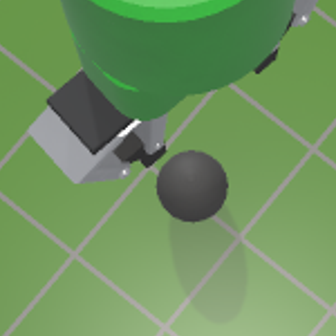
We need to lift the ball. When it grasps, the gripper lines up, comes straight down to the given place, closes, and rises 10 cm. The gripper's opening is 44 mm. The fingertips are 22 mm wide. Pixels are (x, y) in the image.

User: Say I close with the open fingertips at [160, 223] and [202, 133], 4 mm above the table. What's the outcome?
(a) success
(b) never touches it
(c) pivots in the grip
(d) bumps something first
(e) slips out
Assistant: a
